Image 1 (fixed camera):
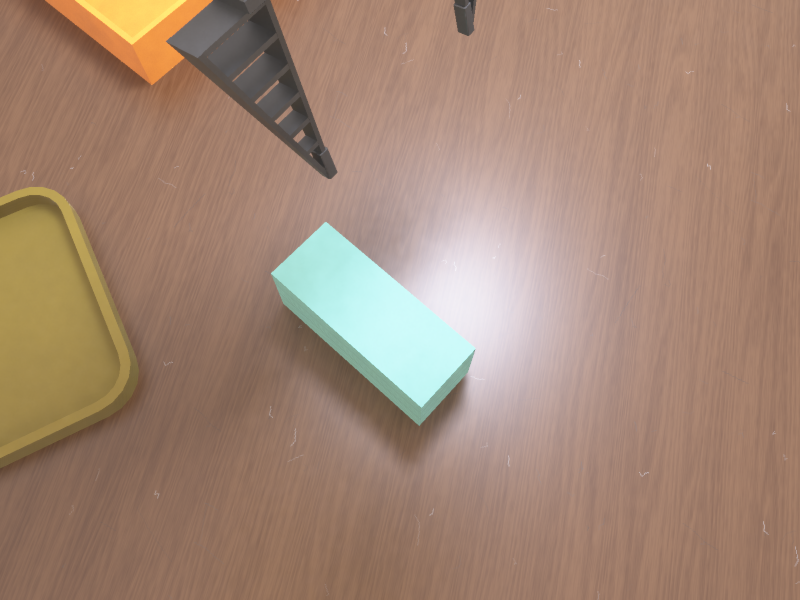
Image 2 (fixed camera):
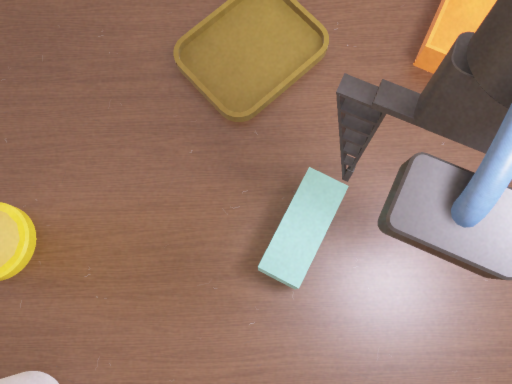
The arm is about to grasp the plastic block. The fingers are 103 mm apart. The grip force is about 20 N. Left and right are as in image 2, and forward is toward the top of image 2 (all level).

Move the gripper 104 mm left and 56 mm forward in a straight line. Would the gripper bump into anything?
No
